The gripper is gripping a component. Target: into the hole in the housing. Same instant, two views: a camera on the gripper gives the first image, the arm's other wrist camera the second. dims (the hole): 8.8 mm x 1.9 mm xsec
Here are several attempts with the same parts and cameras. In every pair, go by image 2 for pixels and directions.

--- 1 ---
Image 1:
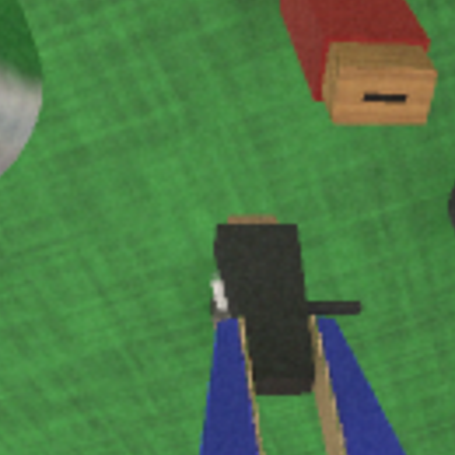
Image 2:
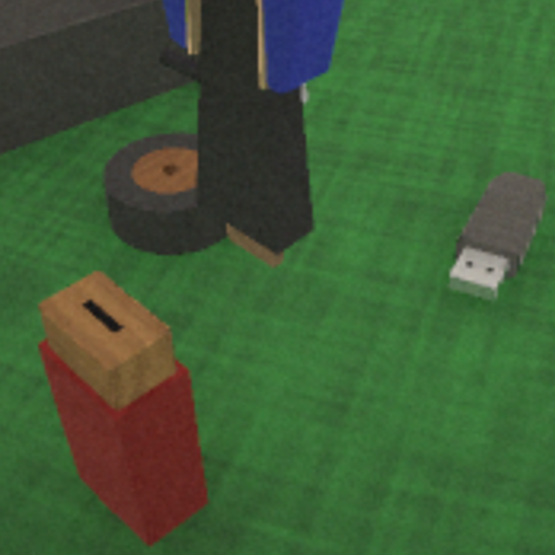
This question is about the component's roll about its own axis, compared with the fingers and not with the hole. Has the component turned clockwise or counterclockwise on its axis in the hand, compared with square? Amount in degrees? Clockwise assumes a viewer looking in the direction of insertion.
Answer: 0 degrees

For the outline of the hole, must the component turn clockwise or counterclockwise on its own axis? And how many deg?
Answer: 0 degrees

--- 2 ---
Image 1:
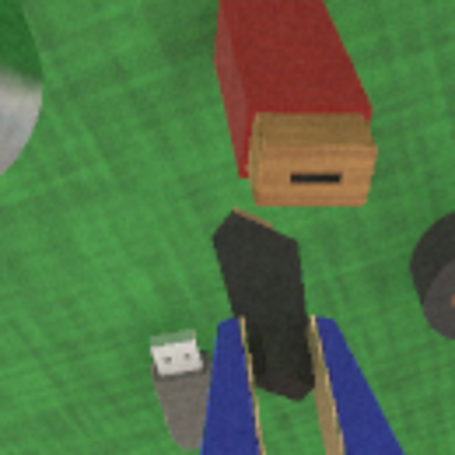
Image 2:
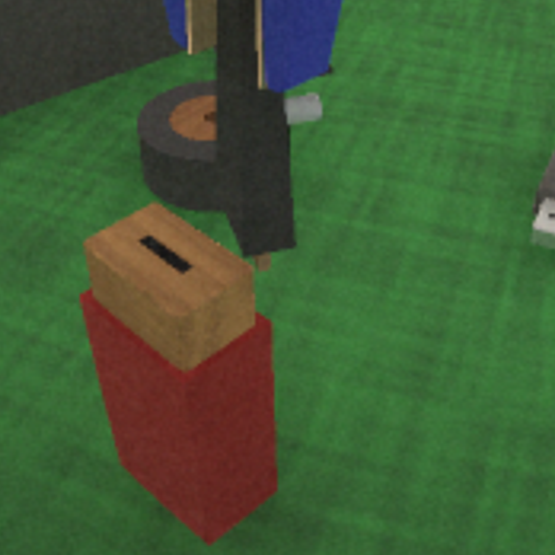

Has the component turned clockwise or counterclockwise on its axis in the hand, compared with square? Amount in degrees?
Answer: Clockwise, 29 degrees

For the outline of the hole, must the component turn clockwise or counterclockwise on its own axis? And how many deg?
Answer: Counterclockwise, 29 degrees
